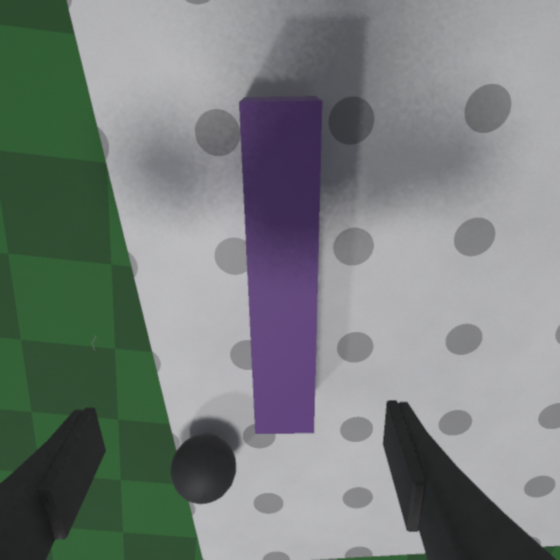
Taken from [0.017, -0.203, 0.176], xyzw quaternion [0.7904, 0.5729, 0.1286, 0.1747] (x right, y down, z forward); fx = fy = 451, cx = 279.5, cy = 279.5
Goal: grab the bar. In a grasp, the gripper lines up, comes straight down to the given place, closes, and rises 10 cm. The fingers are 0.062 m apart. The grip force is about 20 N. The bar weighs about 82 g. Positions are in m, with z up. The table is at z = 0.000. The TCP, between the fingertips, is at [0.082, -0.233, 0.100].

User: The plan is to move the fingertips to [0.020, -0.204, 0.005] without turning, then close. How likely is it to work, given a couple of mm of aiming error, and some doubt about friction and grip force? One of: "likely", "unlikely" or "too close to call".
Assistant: too close to call
